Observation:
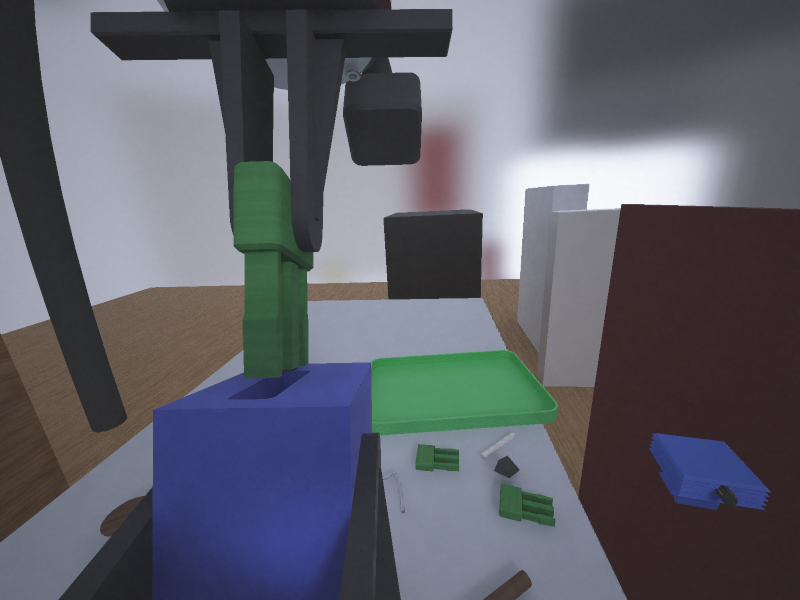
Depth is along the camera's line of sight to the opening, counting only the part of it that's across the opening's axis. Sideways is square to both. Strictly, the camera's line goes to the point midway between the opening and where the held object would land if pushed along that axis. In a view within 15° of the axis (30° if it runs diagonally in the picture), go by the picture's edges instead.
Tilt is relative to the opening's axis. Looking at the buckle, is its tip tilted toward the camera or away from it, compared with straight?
toward

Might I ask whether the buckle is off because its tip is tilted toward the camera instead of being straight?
Yes

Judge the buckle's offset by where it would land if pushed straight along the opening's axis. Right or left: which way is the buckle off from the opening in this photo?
It's off to the right.

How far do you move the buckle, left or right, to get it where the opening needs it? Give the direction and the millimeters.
1 mm left

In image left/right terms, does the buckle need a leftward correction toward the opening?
Yes

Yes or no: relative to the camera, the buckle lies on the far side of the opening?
Yes
